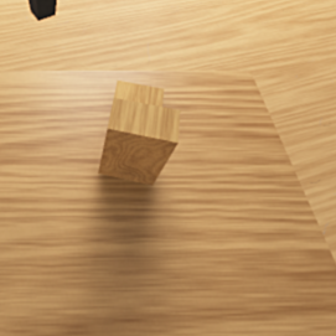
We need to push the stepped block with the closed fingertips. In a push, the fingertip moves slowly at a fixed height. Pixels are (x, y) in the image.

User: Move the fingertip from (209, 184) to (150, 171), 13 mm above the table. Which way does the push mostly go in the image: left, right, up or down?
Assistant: left

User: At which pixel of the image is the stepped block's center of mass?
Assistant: (134, 136)

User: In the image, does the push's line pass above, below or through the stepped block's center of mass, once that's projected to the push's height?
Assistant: Below it

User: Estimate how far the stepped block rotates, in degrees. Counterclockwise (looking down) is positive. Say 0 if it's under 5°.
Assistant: -17
